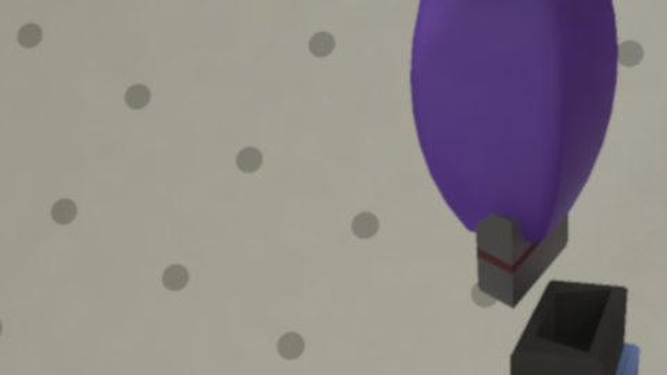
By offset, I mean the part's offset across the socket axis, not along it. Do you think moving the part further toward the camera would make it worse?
No
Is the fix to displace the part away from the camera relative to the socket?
No
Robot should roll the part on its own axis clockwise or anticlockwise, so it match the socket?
anticlockwise
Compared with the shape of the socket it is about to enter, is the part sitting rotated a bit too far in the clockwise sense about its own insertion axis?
Yes
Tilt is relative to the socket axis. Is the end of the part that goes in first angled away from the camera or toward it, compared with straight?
away
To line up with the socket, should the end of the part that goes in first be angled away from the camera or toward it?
toward
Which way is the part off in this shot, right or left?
It's off to the left.
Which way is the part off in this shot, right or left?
It's off to the left.
